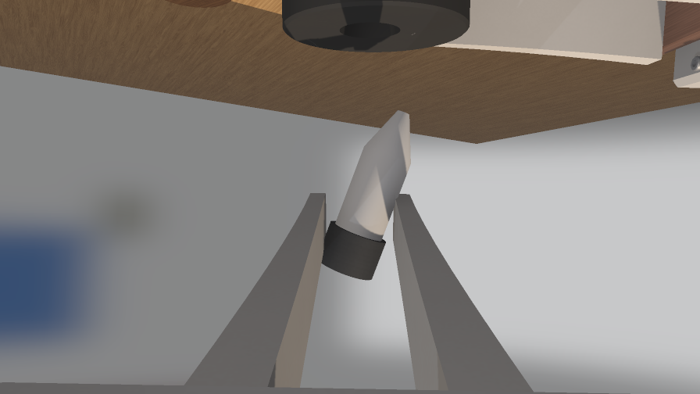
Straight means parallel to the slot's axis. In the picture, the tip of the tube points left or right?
right
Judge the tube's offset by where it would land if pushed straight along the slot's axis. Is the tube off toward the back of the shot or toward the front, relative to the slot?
Toward the front
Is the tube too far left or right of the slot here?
right
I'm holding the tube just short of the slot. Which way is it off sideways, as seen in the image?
Right.
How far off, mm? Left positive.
-11.0 mm
